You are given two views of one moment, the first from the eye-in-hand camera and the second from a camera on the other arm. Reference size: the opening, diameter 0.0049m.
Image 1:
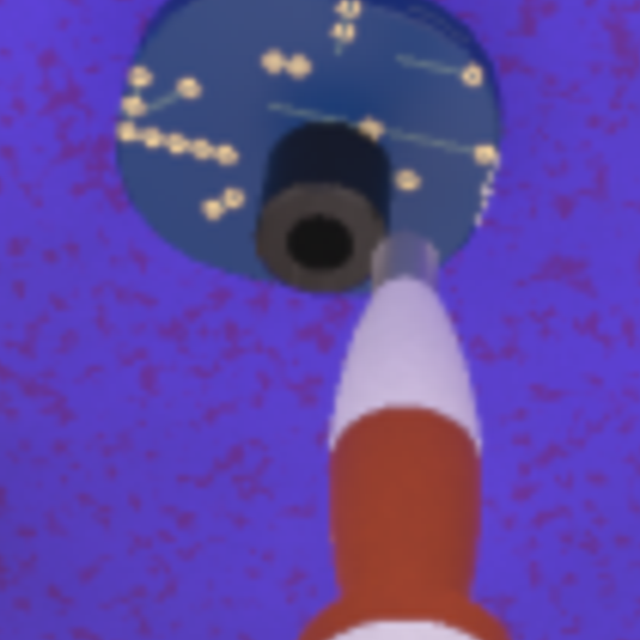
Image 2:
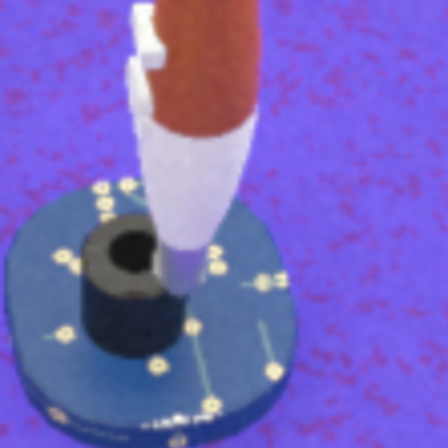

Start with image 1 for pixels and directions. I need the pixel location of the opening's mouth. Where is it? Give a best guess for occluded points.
(320, 243)
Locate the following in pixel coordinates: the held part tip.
(405, 241)
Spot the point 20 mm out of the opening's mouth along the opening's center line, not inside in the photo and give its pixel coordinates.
(297, 420)
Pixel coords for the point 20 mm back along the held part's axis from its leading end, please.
(405, 417)
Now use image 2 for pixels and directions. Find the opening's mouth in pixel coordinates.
(135, 251)
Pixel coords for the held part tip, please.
(179, 286)
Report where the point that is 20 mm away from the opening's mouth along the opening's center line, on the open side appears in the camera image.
(138, 93)
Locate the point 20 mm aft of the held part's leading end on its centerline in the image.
(194, 133)
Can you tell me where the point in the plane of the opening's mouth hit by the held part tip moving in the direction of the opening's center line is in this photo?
(179, 297)
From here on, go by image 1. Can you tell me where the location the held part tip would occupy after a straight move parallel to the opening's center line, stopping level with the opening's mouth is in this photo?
(406, 229)
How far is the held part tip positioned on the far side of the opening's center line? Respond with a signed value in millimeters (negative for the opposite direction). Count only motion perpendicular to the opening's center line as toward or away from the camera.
-1.9
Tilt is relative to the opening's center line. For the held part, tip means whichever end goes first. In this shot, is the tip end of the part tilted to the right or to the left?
It's tilted to the left.
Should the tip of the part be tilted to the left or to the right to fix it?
The tip should be tilted to the right.
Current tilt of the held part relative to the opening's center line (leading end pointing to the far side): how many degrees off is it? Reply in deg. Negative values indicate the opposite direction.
1
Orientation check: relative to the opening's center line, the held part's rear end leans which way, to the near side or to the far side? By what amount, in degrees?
1° to the near side
